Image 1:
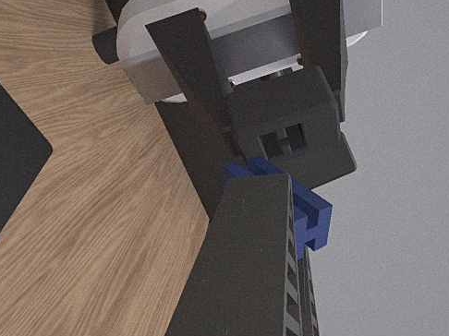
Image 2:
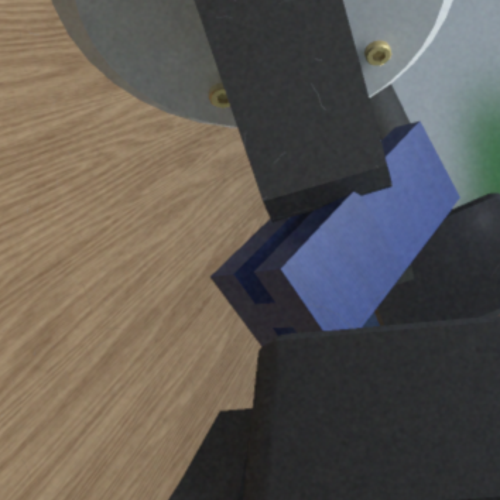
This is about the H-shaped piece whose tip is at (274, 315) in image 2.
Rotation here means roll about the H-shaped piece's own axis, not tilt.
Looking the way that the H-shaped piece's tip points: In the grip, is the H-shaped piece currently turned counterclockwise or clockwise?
Clockwise
